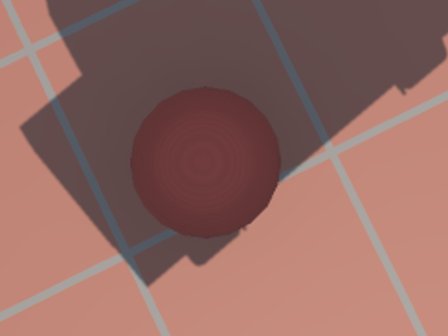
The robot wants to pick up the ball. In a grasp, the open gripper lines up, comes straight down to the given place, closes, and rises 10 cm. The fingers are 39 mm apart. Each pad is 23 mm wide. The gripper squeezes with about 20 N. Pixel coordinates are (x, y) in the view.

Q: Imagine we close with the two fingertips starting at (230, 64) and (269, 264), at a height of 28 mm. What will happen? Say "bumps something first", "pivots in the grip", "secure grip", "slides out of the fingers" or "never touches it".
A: slides out of the fingers
